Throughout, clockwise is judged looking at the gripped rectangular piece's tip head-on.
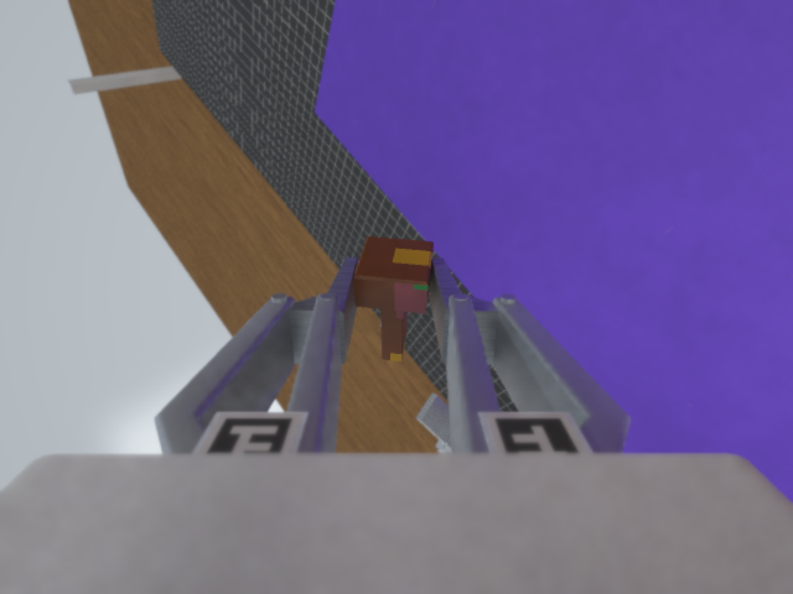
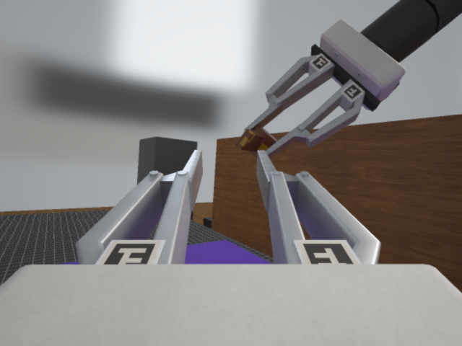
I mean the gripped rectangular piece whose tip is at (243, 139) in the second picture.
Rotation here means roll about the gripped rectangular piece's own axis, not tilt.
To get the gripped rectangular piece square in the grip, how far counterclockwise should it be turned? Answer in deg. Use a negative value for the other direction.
-8
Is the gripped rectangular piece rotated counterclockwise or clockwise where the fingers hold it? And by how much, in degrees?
counterclockwise, 8°
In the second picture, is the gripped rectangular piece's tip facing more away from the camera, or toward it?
toward
